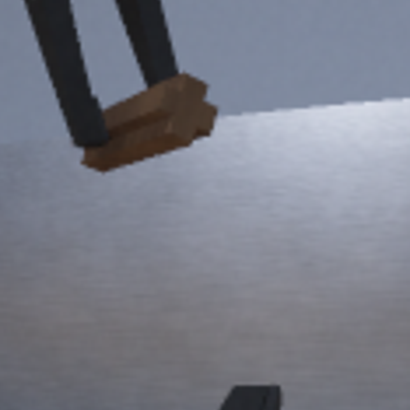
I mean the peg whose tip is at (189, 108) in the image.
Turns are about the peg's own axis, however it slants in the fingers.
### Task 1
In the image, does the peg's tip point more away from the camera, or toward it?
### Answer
Toward
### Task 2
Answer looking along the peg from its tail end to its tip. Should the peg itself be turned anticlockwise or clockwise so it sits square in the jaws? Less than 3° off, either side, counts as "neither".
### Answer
Clockwise
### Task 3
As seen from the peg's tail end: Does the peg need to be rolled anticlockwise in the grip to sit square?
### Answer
No
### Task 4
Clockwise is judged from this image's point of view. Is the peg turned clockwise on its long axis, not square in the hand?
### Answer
Yes
